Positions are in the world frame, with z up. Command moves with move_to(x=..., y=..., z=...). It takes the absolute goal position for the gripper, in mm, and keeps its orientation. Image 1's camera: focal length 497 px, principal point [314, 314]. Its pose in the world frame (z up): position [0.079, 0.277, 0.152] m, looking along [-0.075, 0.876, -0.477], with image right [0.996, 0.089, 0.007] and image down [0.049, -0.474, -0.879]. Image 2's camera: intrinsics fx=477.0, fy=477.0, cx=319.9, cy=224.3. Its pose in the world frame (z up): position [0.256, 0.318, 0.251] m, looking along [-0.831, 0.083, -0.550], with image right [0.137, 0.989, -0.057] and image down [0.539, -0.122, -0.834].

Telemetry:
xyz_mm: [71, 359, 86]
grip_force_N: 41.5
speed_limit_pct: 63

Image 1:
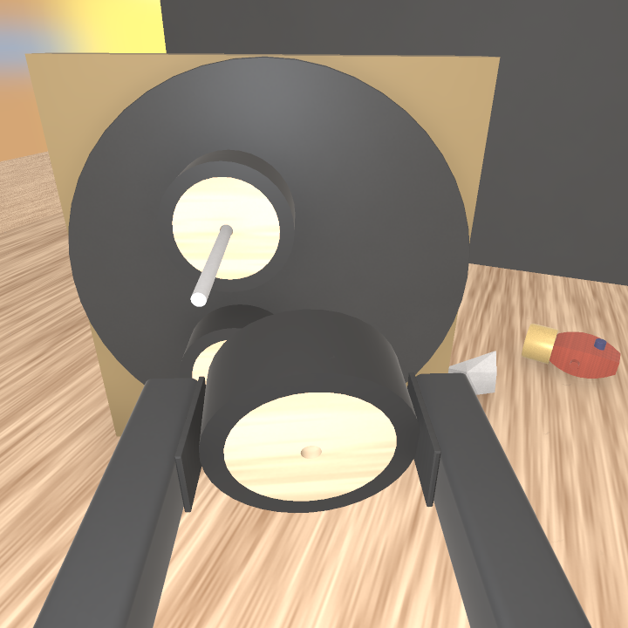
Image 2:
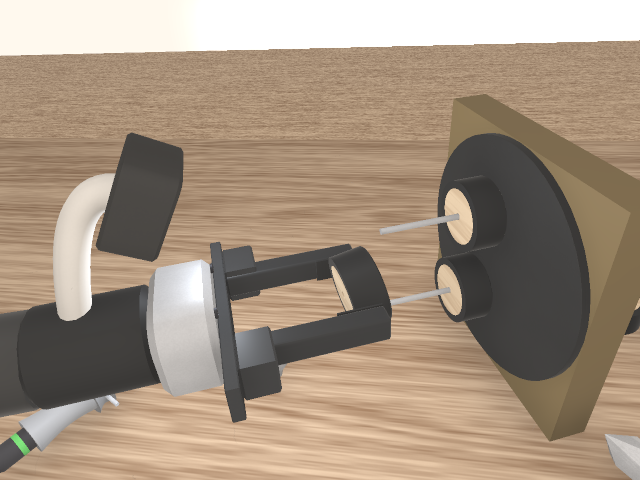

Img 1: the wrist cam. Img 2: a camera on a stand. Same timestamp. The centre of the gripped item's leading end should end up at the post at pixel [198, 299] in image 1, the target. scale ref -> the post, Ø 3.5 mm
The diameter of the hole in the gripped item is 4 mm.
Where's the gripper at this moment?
[71, 359, 86]
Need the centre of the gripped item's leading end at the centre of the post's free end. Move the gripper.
move_to(x=47, y=368, z=100)
